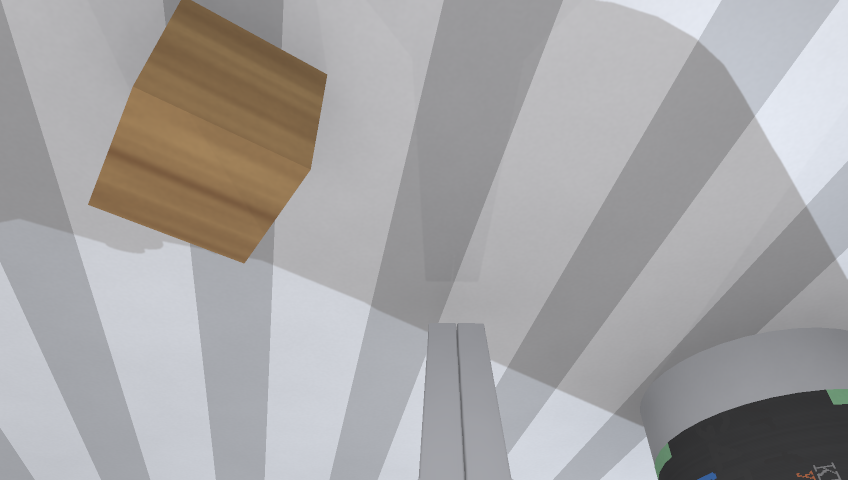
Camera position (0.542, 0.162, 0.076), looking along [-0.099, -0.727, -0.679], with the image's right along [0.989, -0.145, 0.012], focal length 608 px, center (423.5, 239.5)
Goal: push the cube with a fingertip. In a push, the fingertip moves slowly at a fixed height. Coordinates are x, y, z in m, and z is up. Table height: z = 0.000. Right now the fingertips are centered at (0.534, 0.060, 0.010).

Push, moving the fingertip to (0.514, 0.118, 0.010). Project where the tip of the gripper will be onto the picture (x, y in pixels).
(251, 123)

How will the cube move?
It slides, and turns counterclockwise by about 35° (seen from above).

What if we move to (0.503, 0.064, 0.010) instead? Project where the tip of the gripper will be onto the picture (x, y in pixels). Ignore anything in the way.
(293, 352)
